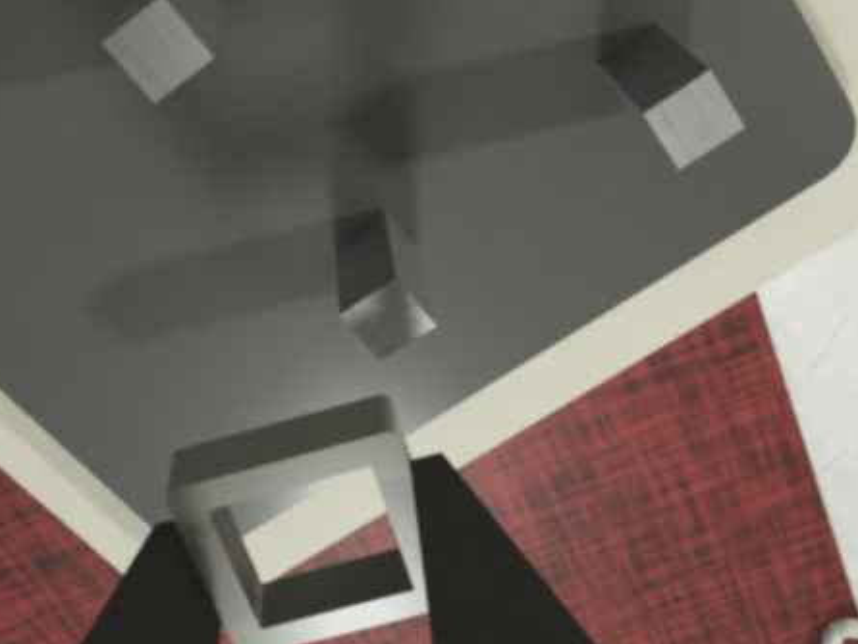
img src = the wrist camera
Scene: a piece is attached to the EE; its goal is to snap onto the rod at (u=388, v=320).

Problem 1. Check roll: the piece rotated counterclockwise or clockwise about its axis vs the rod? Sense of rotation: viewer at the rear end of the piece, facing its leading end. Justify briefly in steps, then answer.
Across its leading end, its midline runs from [207, 535] to [419, 479]
Matched to the rod, that would run from [226, 561] to [402, 451]
So it's rolled about 20° clockwise
Answer: Clockwise
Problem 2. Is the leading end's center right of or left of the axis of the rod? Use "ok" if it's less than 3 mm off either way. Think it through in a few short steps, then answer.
Leading end at [312, 507], rod at [388, 320]
Gap along the axis ≈ 17.6 mm
Pushed straight on, it lands at [310, 422]
Its miss has a component of 84.6 px left
Scale that way ≈ 7.38 px/mm
Offset = 84.6 / 7.38 = 11.5 mm
Answer: Left
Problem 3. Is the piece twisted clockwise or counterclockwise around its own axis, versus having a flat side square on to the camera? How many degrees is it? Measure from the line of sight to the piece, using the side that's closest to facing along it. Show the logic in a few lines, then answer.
Across its leading end, its midline runs from [207, 535] to [419, 479]
Square to the camera, that would run from [200, 512] to [422, 502]
So it's rolled about 16° counterclockwise
Answer: Counterclockwise, 16 degrees
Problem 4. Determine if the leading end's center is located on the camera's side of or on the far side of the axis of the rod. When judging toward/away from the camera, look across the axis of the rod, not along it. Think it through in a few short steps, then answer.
Leading end at [312, 507], rod at [388, 320]
Gap along the axis ≈ 17.6 mm
Pushed straight on, it lands at [310, 422]
Its miss has a component of 95.7 px away from the camera
Scale that way ≈ 6.2 px/mm
Offset = 95.7 / 6.2 = 15.4 mm
Answer: Far side
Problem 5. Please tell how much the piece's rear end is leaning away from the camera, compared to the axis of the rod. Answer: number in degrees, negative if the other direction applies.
0
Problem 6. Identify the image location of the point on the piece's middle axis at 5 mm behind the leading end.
[313, 535]
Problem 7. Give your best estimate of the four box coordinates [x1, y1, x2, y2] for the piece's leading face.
[168, 390, 446, 612]
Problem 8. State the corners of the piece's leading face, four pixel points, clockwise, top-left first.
[168, 450], [389, 390], [446, 560], [242, 612]
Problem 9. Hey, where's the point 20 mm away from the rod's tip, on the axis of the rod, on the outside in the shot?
[401, 409]
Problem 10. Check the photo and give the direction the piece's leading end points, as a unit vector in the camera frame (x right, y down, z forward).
[-0.05, -0.44, 0.90]
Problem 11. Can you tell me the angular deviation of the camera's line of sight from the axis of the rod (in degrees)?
31 degrees
